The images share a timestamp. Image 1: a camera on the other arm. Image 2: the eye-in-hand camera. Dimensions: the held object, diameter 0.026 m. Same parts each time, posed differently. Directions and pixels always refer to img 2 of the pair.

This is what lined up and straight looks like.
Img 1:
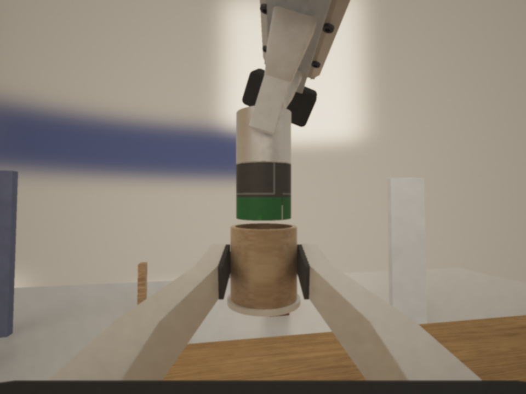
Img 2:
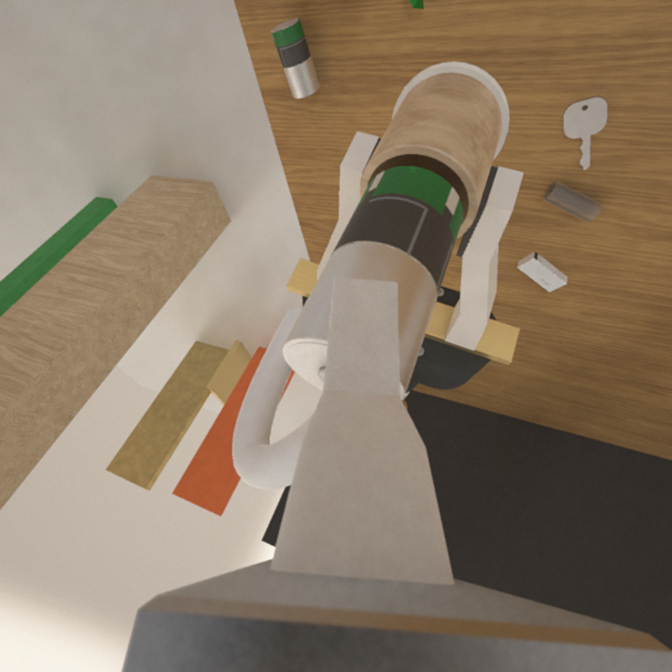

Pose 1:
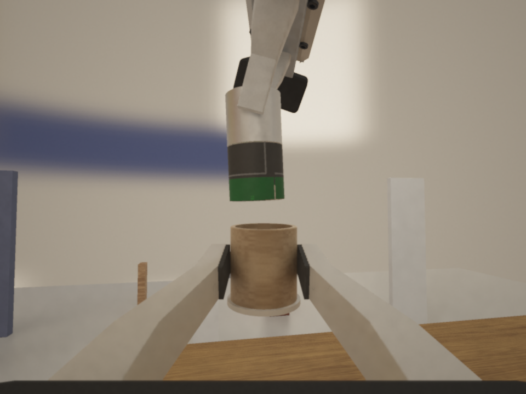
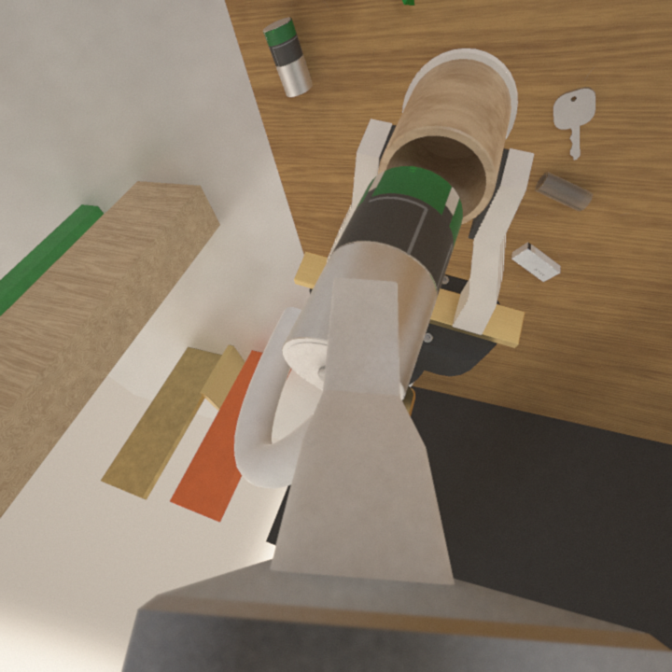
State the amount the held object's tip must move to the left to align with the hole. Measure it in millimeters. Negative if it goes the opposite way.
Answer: -3.1
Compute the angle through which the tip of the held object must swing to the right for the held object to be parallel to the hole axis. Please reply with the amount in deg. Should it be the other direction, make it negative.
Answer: -2
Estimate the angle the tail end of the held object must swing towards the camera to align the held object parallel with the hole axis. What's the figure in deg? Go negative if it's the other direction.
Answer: 0
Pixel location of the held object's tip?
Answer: (411, 211)
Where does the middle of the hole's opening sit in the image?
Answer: (433, 184)
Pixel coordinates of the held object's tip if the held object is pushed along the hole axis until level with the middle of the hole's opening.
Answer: (422, 181)

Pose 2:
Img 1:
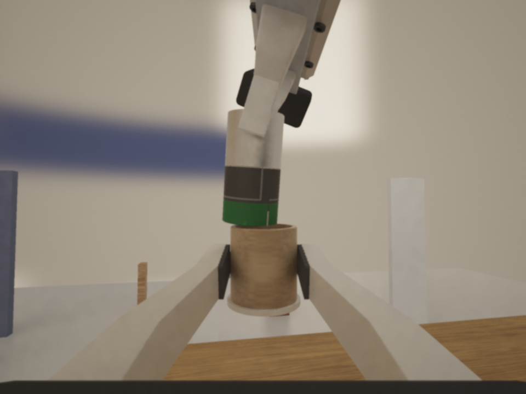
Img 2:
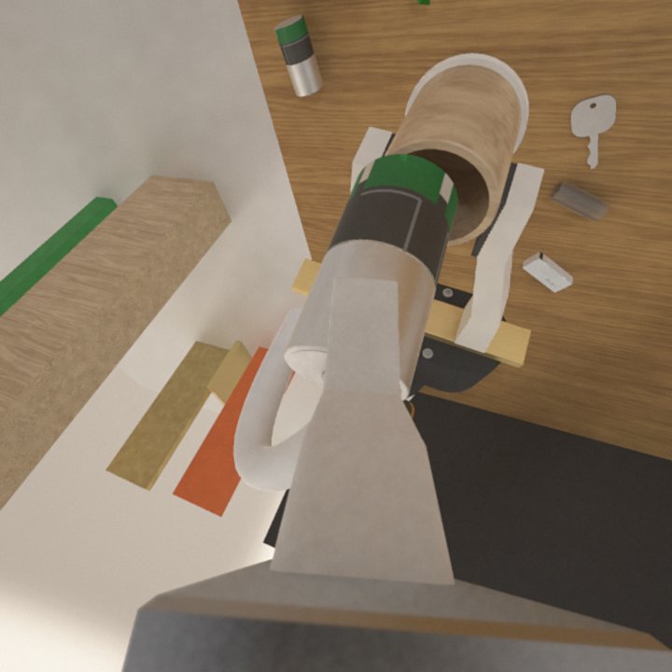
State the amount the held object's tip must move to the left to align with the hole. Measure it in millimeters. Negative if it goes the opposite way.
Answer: -6.5
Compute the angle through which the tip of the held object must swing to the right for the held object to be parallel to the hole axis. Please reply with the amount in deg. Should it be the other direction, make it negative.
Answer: 4
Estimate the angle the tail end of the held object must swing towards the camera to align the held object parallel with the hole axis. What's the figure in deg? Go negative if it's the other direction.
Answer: 4
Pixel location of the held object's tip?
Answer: (404, 198)
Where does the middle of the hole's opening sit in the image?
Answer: (432, 200)
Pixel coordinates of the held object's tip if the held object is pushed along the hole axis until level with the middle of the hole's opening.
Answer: (407, 193)

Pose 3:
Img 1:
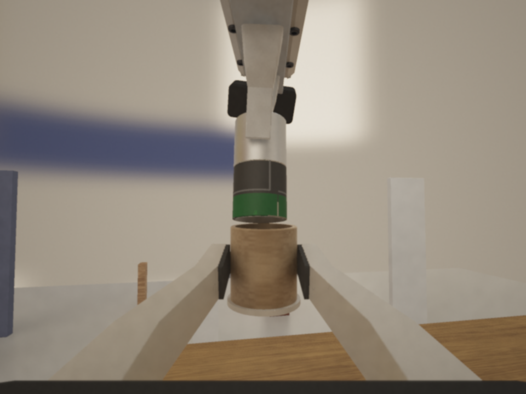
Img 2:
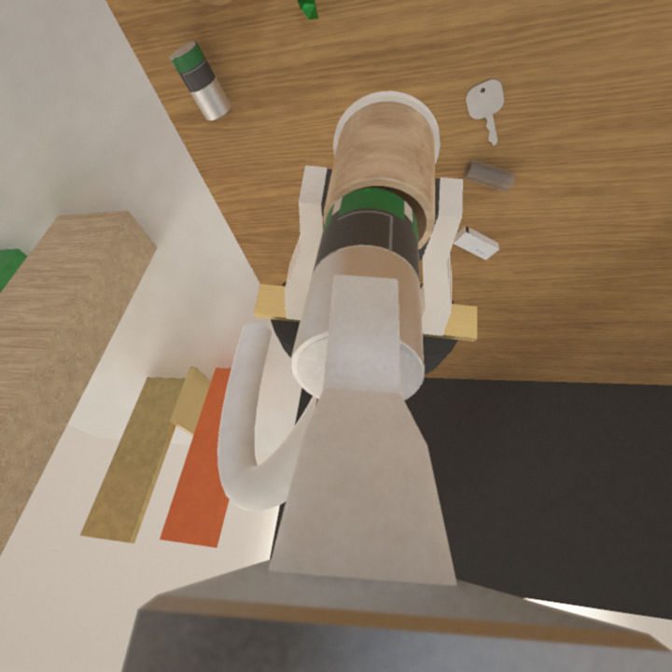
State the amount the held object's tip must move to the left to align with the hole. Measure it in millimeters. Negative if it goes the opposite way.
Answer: -1.9
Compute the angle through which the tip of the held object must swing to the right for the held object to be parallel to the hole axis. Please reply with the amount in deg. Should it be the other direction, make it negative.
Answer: 1
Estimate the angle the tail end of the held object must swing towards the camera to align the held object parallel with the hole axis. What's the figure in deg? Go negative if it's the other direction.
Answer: -13
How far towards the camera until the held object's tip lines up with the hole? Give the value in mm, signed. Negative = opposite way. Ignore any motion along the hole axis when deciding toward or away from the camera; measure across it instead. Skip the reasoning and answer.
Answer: -0.1
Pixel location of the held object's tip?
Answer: (370, 231)
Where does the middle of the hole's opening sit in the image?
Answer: (377, 225)
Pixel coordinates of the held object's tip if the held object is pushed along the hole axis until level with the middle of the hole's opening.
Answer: (371, 224)
